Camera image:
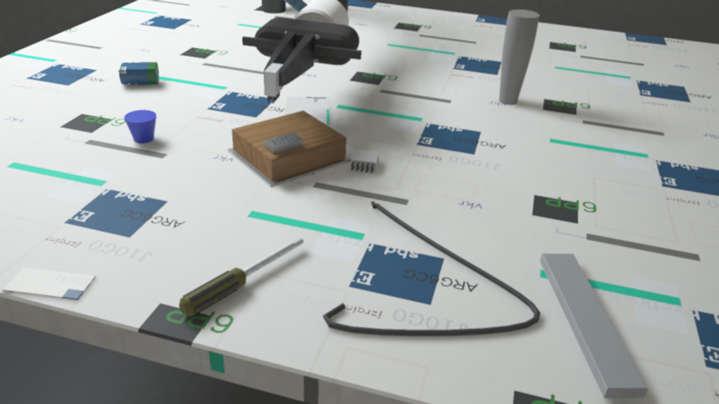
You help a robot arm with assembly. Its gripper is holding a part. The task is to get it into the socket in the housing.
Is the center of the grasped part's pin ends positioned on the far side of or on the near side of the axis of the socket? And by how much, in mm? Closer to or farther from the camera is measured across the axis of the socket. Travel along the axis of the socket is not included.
far side, 14 mm

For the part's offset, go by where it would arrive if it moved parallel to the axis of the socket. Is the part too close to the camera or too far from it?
Too far

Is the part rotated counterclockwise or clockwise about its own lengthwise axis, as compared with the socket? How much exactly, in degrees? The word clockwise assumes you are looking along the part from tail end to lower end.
counterclockwise, 42°

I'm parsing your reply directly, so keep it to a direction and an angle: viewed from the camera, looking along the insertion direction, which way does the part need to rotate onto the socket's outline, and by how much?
clockwise 42°

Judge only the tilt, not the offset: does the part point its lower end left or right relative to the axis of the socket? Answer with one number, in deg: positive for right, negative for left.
-2
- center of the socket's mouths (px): [283, 140]
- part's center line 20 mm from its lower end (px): [273, 79]
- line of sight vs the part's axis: 69°
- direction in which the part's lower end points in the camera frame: [-0.07, 0.86, 0.50]
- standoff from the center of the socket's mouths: 38 mm
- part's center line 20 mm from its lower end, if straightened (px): [273, 79]
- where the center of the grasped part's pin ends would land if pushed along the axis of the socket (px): [274, 134]
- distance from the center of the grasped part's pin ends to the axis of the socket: 16 mm
